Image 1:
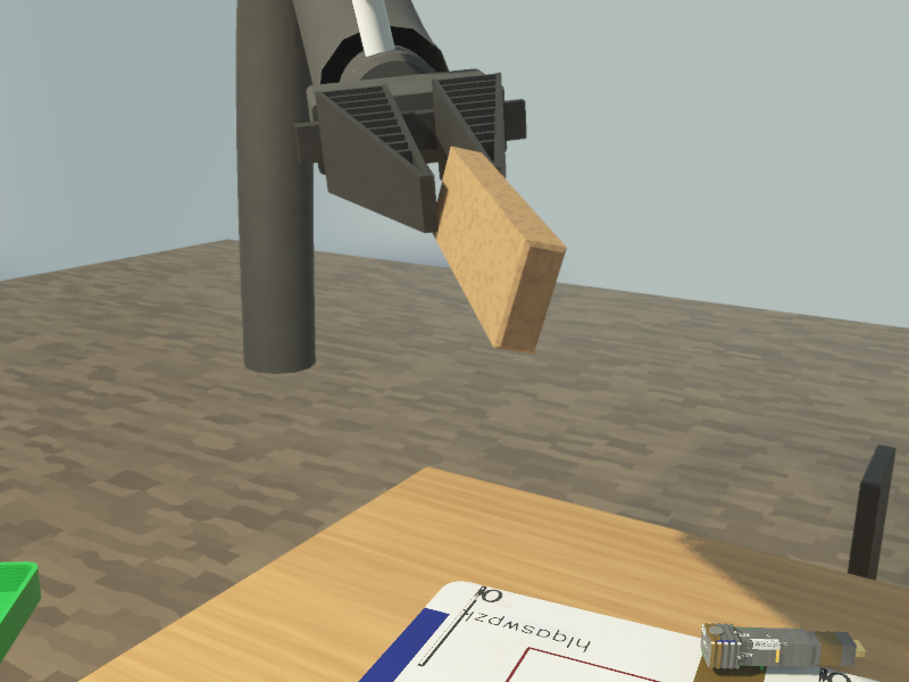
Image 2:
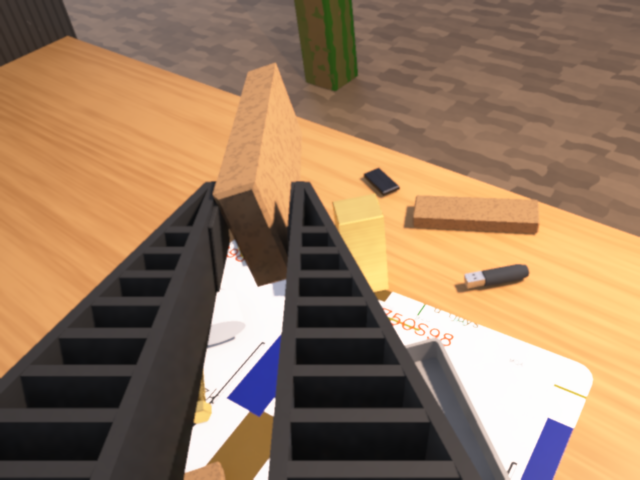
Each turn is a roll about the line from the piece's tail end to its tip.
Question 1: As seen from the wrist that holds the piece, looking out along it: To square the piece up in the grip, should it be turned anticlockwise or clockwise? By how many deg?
Clockwise, 18.5°
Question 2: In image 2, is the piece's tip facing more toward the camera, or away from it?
Away
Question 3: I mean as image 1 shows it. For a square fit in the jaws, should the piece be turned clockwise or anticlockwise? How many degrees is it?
Anticlockwise, 18.5°
